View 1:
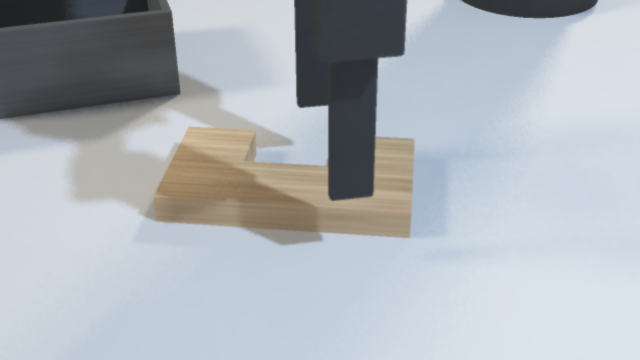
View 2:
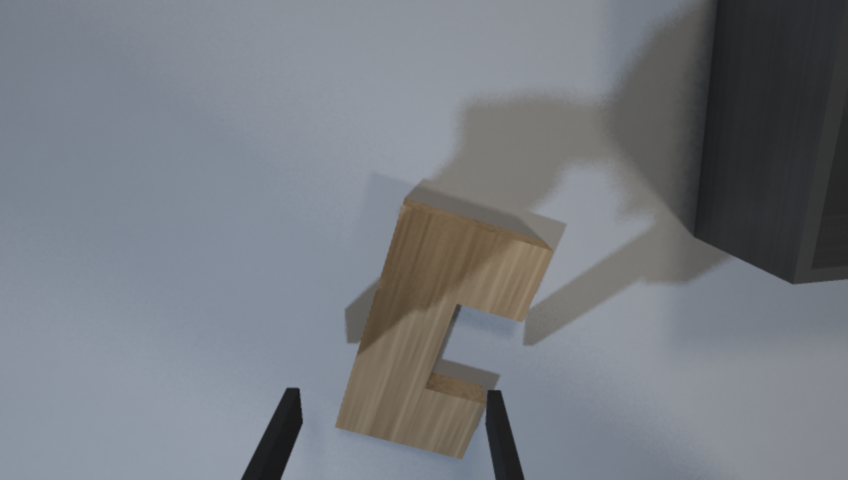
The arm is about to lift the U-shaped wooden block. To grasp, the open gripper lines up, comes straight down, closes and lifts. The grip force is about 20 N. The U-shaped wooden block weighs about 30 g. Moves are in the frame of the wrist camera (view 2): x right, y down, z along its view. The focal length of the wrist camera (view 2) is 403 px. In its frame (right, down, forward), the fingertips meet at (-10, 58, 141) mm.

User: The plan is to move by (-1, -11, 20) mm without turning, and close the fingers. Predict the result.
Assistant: It's held firmly, and lifts cleanly.

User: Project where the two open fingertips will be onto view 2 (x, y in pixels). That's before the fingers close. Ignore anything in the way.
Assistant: (315, 356) and (475, 358)

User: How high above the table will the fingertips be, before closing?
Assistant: 5 mm
